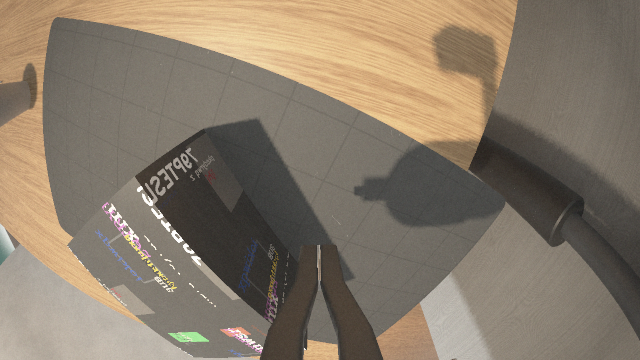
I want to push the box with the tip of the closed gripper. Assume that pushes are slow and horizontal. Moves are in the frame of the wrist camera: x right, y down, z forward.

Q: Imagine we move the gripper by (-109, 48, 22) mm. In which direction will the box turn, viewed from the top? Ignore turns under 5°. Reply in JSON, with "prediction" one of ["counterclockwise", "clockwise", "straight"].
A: {"prediction": "straight"}
